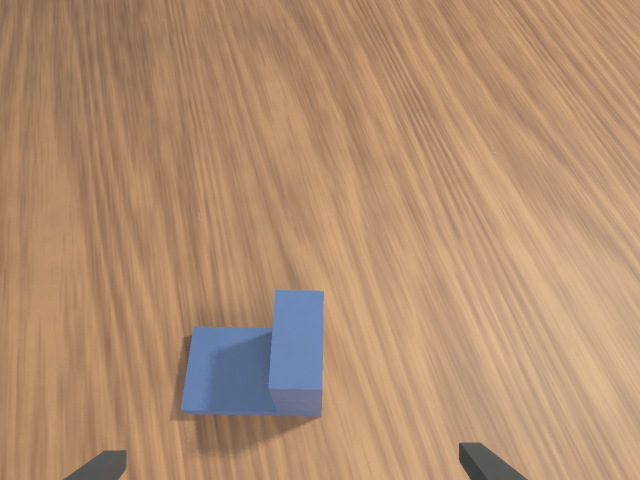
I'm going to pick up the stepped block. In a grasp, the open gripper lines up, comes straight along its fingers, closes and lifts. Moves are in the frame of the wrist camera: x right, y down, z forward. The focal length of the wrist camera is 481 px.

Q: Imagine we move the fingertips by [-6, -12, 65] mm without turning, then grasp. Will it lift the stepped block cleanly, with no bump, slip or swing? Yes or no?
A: No

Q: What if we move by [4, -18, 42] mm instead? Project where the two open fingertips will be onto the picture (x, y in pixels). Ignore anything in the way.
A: [179, 365] and [439, 360]
